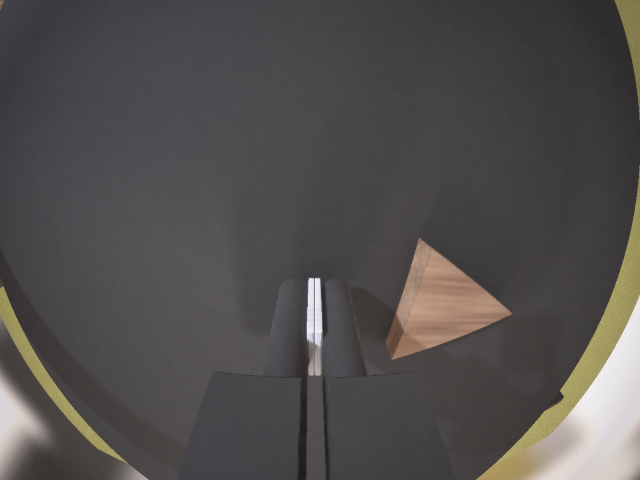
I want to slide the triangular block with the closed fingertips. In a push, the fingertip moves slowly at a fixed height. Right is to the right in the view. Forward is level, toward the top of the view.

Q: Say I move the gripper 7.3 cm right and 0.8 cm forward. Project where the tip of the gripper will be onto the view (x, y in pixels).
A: (472, 277)

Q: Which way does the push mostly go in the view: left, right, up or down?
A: right

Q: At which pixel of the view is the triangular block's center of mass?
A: (445, 305)

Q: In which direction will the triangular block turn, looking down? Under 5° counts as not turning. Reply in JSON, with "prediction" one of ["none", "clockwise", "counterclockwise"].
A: {"prediction": "clockwise"}
